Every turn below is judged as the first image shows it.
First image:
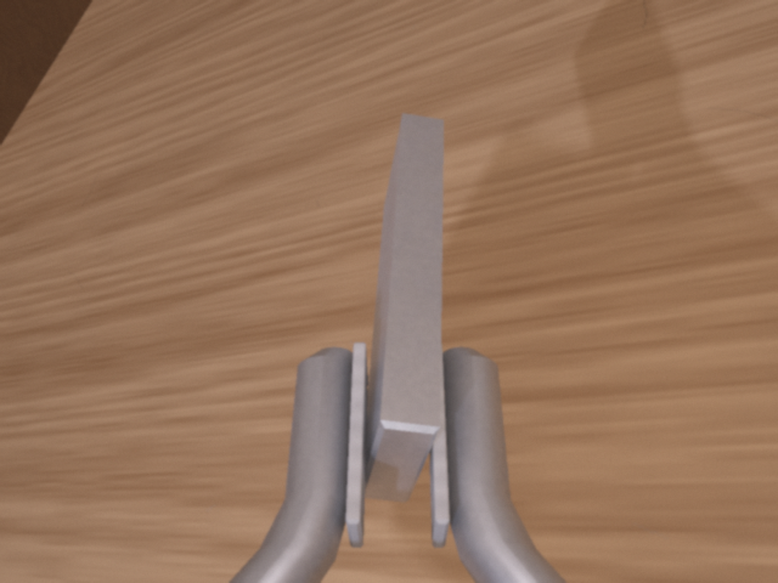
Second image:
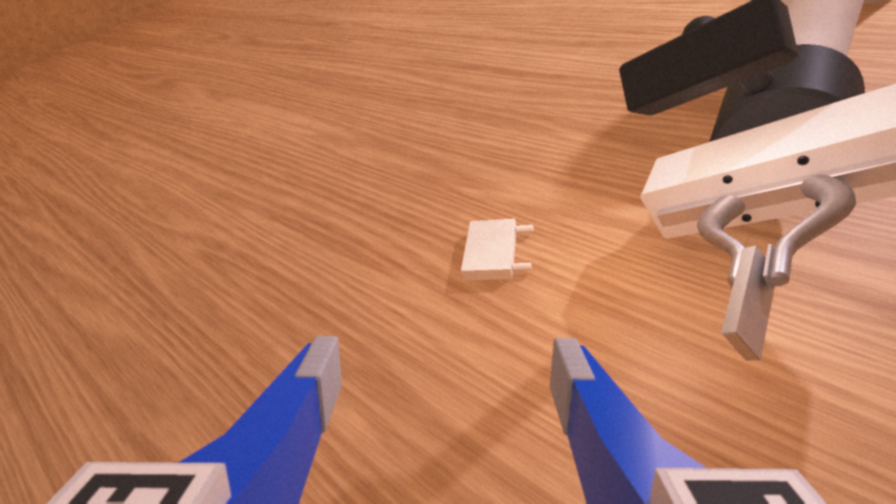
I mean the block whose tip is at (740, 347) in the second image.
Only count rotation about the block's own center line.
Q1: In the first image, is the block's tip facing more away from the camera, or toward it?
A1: away
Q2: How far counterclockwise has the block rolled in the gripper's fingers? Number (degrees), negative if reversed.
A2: -9
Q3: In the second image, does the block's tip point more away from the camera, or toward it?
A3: toward
